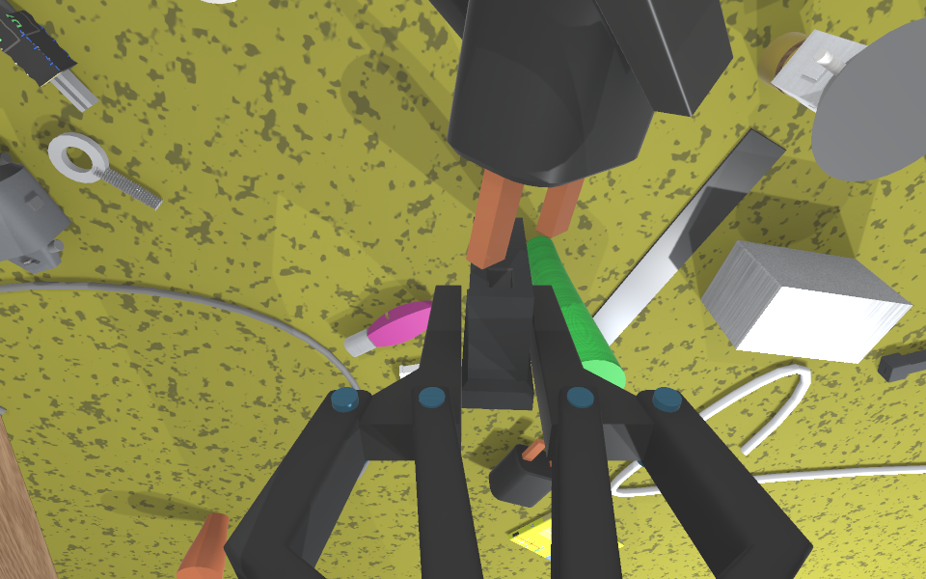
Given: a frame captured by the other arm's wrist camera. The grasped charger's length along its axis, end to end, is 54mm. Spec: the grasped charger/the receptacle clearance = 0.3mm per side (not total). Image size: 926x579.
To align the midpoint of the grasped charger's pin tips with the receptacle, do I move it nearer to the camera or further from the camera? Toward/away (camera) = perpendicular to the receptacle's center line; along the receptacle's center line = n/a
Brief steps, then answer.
Tip at (520,245), receptacle at (499,251)
Gap along the axis ≈ 4.6 mm
Pushed straight in, it lands at (519,266)
Its miss has a component of 14.1 px nearer to the camera
Scale that way ≈ 2.27 px/mm
Offset = 14.1 / 2.27 = 6.2 mm
Answer: Further
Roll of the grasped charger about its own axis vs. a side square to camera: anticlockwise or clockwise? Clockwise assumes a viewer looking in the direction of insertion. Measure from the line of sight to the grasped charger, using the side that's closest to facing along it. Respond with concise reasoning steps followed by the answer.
Across its tip, its midline runs from (512,241) to (528,250)
Square to the camera, that would run from (510,243) to (530,248)
So it's rolled about 30° clockwise
Answer: Clockwise
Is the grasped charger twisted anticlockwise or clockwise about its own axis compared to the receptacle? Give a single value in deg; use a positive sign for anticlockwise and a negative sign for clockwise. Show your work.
Across its tip, its midline runs from (512,241) to (528,250)
Matched to the receptacle, that would run from (510,243) to (530,247)
So it's rolled about 40° clockwise
Answer: -40
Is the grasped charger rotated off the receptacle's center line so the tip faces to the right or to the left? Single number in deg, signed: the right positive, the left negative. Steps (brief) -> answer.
Tip at (520,245)
30 mm back along its center line: (564,86)
If it were straight, that would be at (531,81)
The difference has a component of 32.8 px to the right
At about 6.17 px/mm, that's 32.8 / 6.17 = 5.3 mm
Its back end leans asin(5.3 / 30) = 10° that way, so its tip points to the left
Answer: -10
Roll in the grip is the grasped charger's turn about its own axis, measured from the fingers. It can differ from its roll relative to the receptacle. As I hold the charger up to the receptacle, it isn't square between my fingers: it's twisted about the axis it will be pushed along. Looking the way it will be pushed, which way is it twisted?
Counterclockwise
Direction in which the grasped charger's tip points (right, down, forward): [-0.18, 0.82, 0.55]
